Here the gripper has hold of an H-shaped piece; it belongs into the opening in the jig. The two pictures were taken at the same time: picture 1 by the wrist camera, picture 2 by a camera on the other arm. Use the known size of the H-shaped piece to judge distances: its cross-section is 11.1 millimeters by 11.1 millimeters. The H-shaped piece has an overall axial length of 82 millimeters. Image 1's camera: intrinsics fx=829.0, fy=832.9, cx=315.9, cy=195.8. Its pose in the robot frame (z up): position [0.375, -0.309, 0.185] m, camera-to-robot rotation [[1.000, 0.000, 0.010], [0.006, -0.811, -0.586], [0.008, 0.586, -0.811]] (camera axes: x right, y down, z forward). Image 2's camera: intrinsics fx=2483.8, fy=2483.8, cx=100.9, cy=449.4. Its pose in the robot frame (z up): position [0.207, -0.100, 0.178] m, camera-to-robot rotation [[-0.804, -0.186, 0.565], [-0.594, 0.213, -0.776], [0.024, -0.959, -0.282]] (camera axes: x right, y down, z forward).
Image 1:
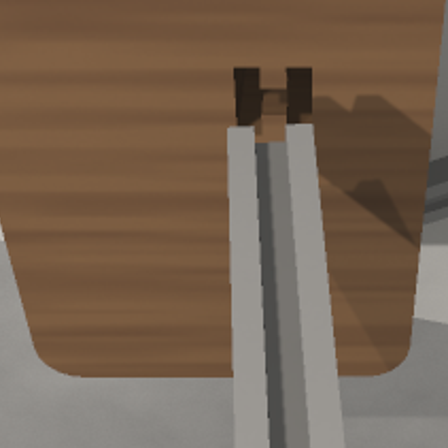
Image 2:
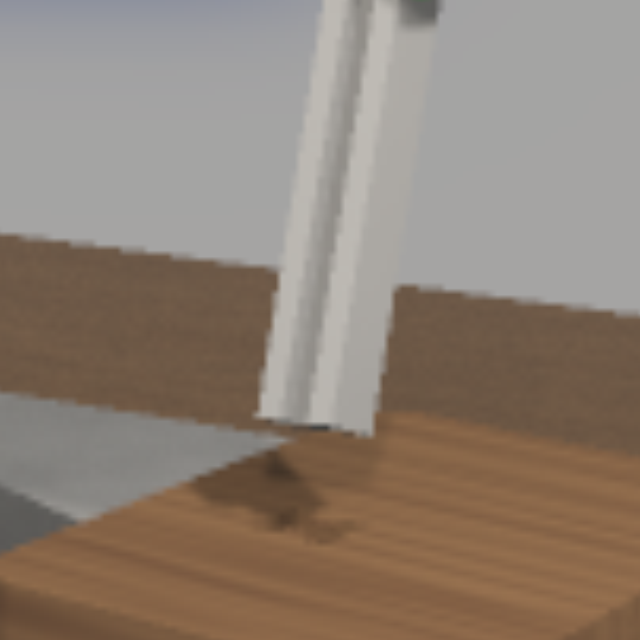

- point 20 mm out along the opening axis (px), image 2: (317, 380)
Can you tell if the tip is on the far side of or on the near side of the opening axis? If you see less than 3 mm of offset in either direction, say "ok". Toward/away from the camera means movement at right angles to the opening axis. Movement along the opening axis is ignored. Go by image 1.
ok
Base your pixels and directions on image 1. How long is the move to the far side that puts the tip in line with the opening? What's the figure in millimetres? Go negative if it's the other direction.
0
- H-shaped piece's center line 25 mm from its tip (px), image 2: (344, 240)
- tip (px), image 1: (270, 151)
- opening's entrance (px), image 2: (310, 525)
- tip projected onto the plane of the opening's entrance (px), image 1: (274, 102)
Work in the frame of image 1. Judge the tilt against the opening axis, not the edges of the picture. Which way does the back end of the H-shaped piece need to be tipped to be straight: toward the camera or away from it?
The back end needs to be tipped toward the camera.
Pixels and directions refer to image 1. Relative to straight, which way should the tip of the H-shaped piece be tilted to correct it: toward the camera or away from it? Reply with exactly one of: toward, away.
away
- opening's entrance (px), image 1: (273, 102)
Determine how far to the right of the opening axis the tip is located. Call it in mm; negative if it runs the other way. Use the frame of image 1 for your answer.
0
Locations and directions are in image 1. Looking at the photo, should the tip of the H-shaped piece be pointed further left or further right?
It should be pointed further right.
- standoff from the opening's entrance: 14 mm
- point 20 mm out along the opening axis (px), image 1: (268, 178)
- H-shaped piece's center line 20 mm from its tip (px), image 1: (278, 281)
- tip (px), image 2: (314, 427)
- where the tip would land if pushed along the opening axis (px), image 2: (309, 525)
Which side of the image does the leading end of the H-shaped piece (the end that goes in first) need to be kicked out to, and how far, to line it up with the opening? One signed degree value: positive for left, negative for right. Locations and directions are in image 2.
-6.1°
